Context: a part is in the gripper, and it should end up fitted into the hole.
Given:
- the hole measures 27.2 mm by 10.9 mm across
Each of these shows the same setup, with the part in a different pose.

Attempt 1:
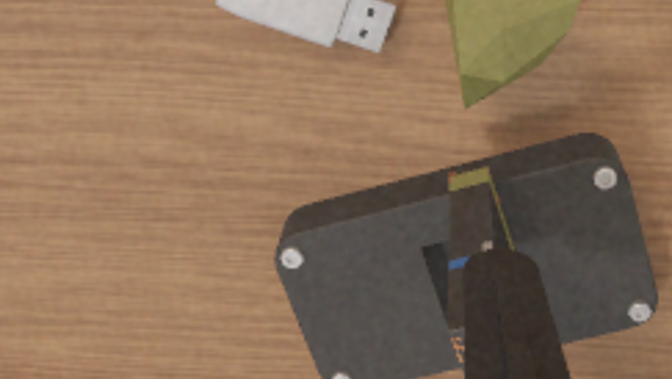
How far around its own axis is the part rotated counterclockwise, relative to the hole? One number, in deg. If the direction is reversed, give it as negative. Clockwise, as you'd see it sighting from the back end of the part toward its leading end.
1

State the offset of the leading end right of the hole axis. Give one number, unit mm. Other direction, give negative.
7.6
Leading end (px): (483, 213)

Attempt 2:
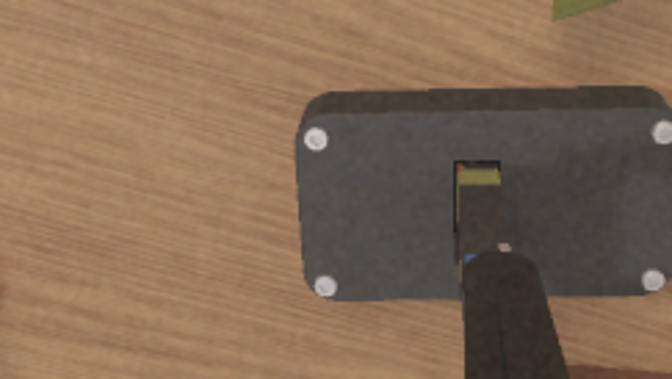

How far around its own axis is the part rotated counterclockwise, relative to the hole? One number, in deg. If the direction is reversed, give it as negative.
0

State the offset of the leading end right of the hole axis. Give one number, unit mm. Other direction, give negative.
0.0
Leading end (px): (477, 213)

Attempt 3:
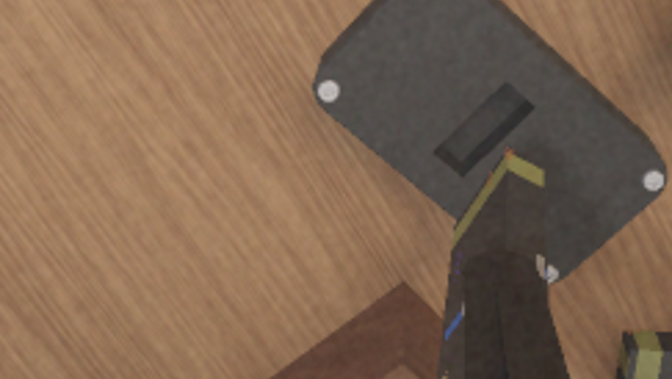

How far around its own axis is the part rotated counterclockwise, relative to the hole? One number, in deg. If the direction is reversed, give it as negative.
15

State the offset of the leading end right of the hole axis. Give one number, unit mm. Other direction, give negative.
0.7
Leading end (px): (497, 195)

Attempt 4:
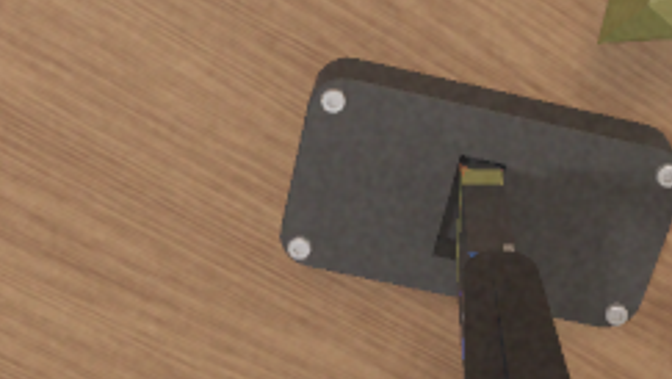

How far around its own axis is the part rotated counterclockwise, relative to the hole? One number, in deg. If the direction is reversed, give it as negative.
12

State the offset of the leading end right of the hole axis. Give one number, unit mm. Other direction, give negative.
2.0
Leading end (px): (477, 213)

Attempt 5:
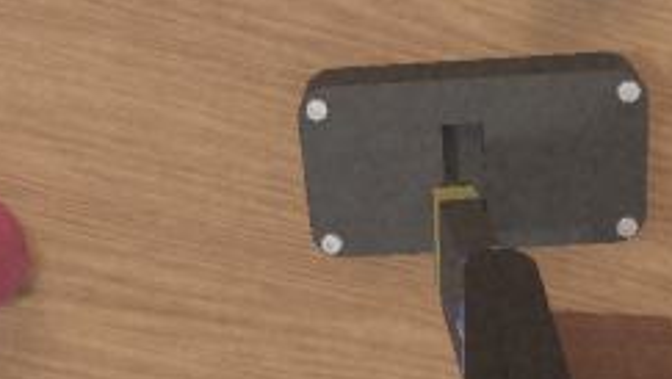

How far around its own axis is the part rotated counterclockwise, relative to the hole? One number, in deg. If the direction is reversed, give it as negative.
-2

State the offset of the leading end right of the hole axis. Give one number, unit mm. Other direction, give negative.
-4.3
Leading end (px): (452, 233)
